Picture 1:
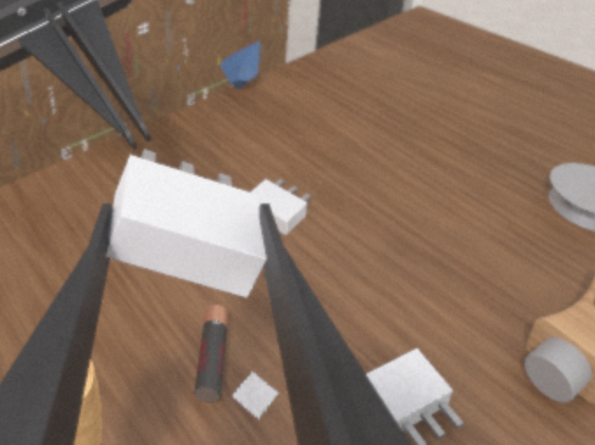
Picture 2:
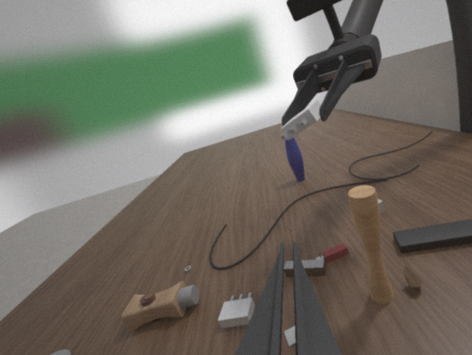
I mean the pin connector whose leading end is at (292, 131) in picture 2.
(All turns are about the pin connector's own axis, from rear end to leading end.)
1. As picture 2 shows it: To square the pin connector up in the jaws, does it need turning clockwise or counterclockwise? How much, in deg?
clockwise, 20°
